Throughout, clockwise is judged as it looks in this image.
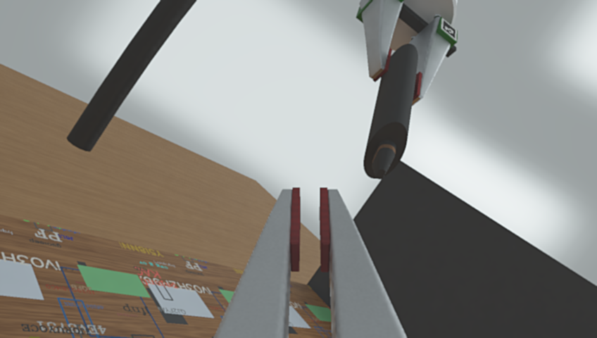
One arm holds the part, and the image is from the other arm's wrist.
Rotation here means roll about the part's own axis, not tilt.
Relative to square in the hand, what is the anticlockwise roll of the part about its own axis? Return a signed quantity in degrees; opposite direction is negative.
22
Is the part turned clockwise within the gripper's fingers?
no
